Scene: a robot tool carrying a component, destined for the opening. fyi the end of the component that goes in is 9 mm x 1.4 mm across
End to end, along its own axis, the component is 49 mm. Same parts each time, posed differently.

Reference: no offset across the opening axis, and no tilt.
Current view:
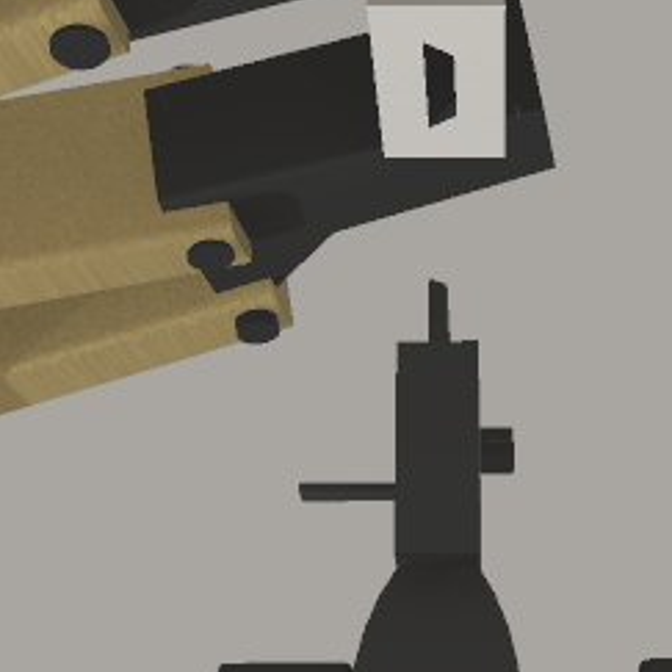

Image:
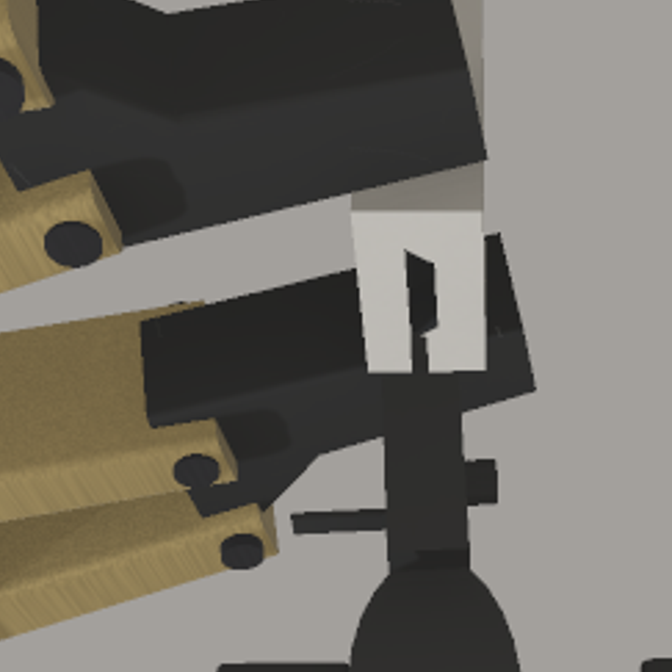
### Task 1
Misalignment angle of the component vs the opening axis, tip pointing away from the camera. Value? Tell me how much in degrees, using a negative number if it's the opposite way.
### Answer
1
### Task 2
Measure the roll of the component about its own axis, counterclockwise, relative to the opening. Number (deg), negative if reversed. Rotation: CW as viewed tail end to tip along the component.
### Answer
0
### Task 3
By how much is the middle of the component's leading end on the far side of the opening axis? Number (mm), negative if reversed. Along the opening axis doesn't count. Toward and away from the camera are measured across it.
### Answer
0.3
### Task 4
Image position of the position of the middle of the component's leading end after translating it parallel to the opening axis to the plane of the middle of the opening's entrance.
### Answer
(422, 299)
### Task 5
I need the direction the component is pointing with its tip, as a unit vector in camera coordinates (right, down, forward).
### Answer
[-0.07, -0.85, 0.53]

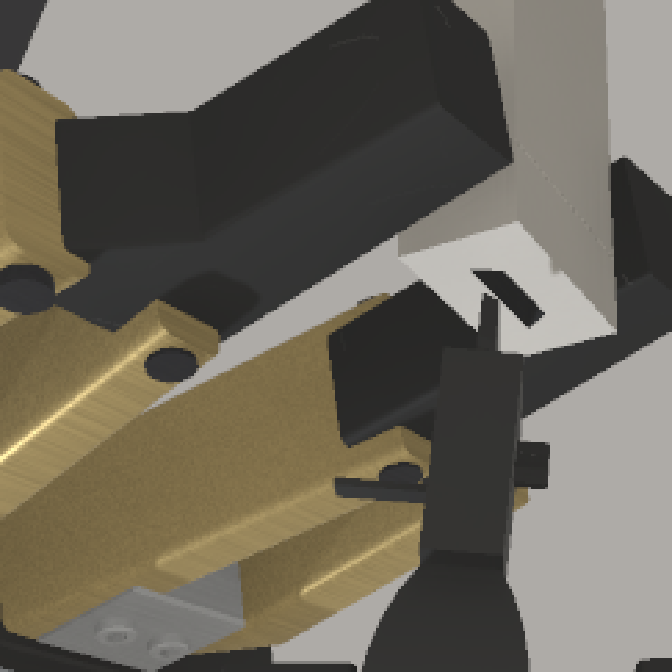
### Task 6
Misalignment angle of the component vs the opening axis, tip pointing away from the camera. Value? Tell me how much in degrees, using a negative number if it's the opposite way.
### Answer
4
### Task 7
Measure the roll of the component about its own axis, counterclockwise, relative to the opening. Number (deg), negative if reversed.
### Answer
-27
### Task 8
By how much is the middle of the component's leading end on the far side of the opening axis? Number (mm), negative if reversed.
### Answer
-3.7
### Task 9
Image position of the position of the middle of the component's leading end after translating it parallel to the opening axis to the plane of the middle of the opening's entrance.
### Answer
(491, 273)
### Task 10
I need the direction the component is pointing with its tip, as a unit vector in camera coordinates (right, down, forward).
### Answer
[0.09, -0.92, 0.38]

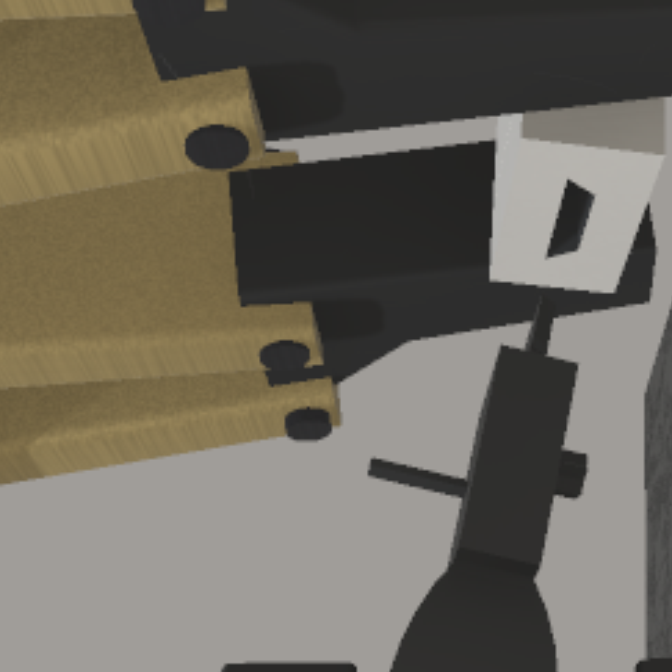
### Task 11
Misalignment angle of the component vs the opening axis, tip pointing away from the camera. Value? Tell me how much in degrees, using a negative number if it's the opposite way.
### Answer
2
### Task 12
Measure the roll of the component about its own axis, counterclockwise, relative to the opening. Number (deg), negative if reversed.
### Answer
-1
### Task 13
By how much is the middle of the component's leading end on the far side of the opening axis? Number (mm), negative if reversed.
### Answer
3.6
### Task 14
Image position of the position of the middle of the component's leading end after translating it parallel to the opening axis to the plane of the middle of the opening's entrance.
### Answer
(543, 247)
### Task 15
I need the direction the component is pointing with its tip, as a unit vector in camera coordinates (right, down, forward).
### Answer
[0.18, -0.92, 0.35]

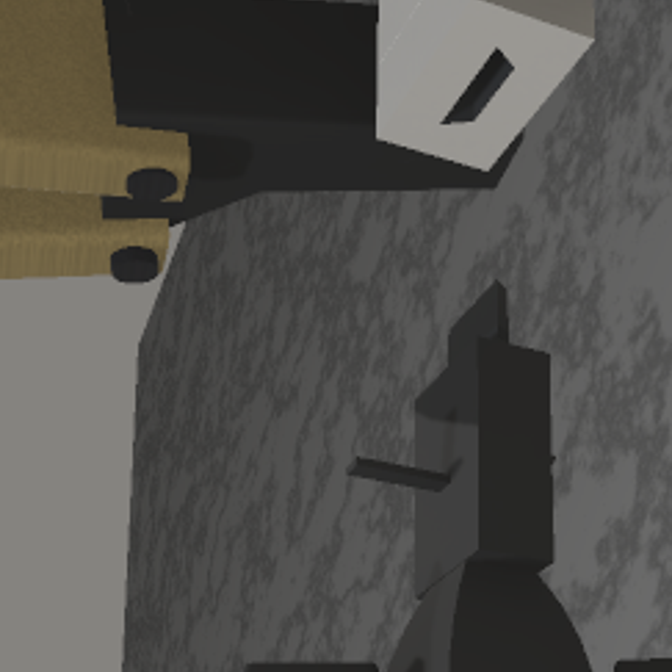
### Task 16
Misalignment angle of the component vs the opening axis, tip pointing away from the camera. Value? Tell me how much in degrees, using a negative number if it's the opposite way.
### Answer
0
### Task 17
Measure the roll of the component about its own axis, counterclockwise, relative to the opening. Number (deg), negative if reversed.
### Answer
0
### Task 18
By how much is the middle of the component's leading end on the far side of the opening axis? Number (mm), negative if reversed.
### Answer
0.4
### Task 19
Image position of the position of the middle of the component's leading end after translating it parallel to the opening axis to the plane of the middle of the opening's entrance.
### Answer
(478, 94)
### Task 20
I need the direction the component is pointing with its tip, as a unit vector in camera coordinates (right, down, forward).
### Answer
[-0.01, -0.95, 0.31]

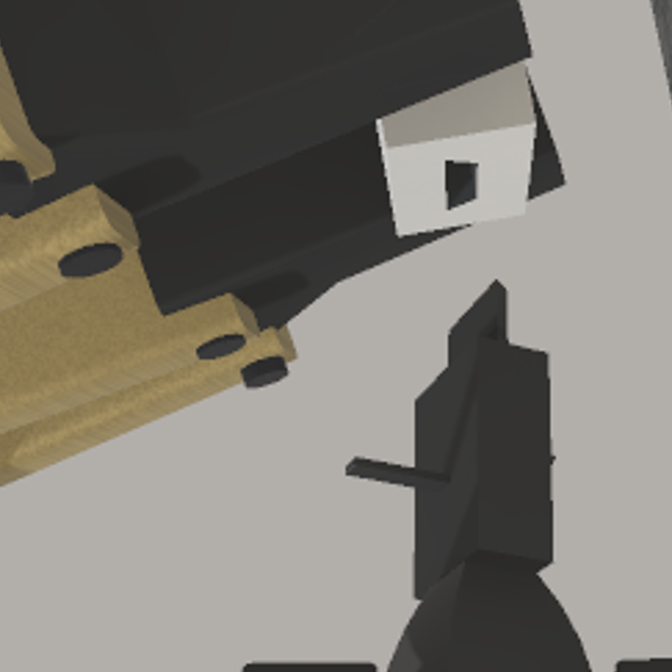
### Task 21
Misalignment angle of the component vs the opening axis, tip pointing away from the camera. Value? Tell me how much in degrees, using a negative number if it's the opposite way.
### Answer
16
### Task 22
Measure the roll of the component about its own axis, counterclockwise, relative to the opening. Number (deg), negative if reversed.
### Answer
-26
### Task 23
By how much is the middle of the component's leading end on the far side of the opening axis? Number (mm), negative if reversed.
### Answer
4.3
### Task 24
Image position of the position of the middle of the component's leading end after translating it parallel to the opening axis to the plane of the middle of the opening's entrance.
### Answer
(460, 203)
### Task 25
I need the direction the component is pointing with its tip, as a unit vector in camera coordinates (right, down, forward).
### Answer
[-0.01, -0.95, 0.31]

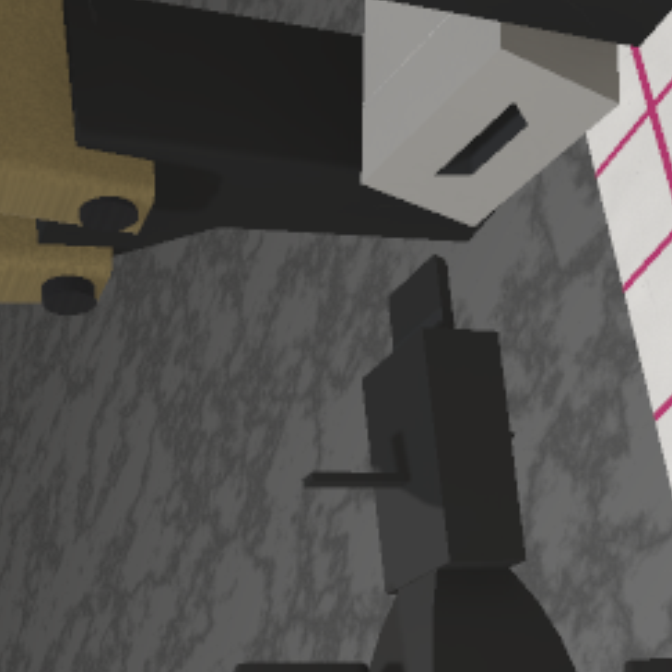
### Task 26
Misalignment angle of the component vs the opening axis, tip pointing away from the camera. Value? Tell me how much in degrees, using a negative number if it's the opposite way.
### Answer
-10
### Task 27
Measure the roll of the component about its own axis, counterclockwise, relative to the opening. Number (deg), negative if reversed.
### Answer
8
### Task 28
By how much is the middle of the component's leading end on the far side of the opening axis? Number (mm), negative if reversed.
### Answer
1.6
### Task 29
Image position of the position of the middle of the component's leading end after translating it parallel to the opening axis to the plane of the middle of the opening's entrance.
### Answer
(419, 157)
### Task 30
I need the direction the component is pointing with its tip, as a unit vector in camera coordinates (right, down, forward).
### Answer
[-0.12, -0.98, 0.13]

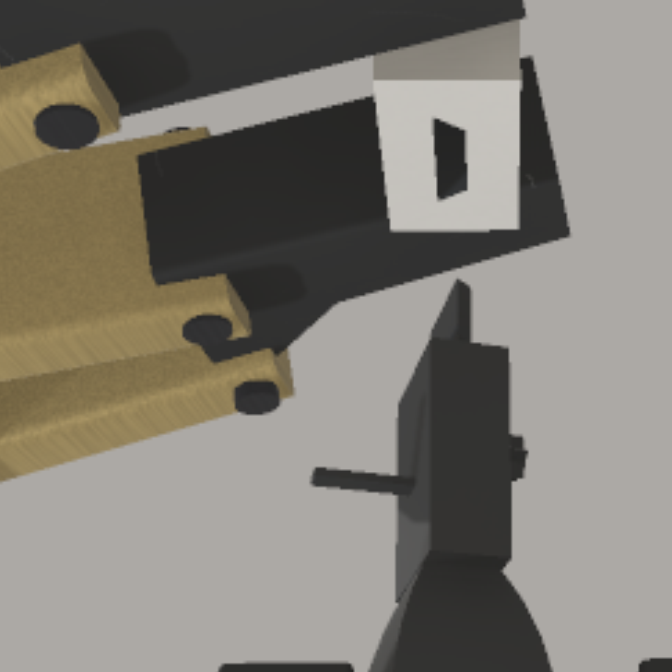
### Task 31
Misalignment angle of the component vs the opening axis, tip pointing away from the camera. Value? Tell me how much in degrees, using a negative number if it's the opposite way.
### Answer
0
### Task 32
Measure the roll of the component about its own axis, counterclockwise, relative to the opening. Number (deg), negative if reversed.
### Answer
-16
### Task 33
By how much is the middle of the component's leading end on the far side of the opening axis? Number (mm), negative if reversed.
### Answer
4.5
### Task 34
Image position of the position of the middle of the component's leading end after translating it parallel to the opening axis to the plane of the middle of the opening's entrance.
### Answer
(451, 194)
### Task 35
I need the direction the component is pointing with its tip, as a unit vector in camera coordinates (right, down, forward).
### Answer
[-0.01, -0.95, 0.31]
